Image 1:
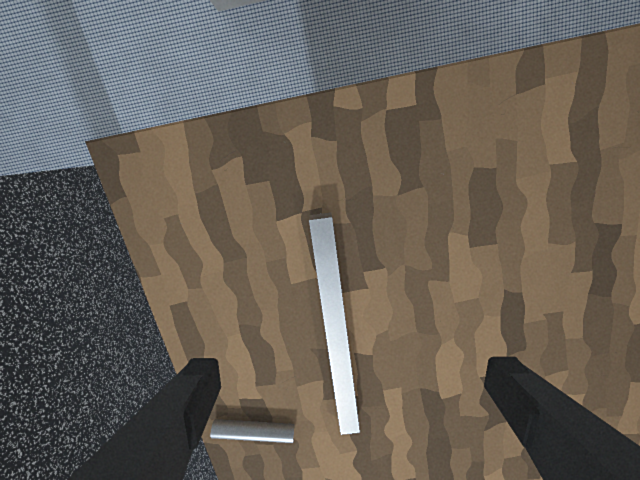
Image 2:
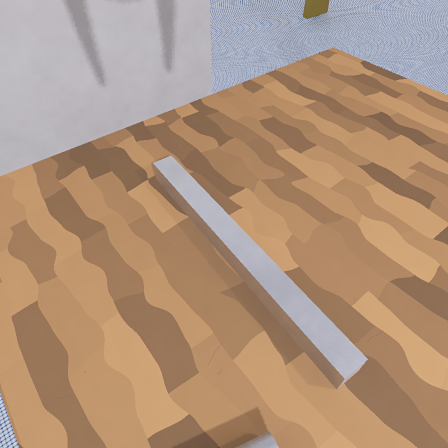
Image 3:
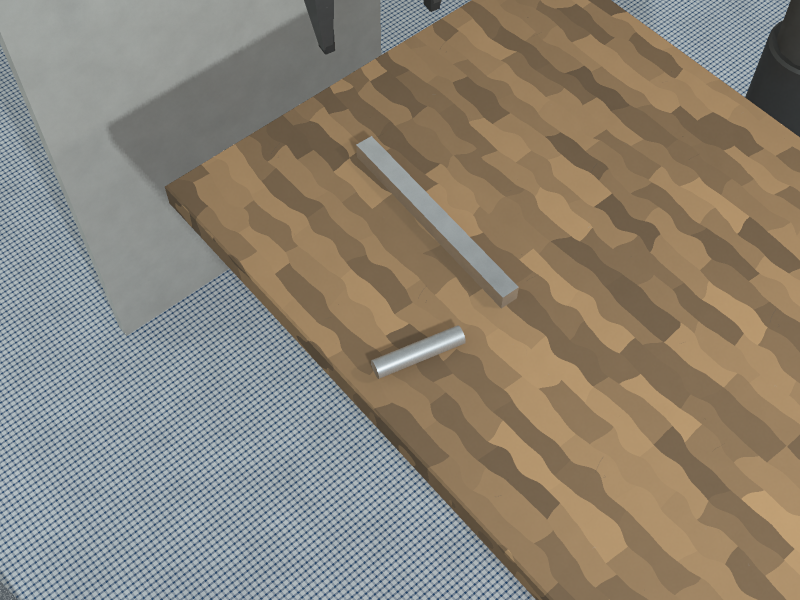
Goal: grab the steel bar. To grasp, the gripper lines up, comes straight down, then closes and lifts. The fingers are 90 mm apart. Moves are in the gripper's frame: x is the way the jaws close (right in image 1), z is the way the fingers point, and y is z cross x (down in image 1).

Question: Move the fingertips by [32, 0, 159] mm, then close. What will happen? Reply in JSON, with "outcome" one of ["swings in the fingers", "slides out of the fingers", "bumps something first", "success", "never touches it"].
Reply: {"outcome": "bumps something first"}
